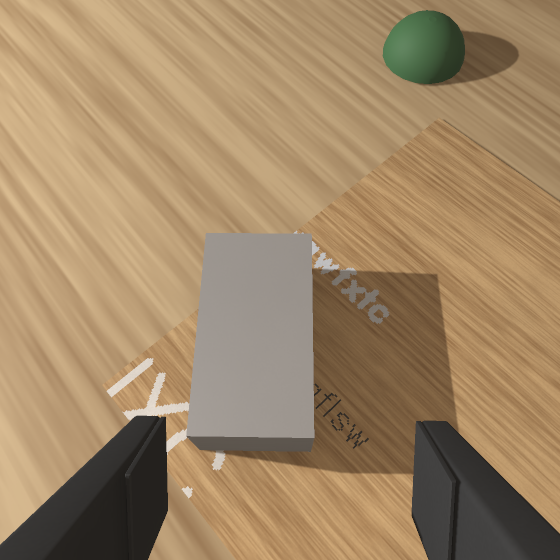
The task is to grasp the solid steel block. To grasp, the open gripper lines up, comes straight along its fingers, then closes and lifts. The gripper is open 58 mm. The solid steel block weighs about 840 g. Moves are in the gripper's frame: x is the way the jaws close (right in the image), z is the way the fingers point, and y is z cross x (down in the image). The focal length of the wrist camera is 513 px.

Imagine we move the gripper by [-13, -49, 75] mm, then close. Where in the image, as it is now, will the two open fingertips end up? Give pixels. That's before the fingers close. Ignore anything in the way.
[178, 237] and [336, 239]

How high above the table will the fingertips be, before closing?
49 mm

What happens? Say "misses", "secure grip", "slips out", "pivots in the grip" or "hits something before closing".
misses
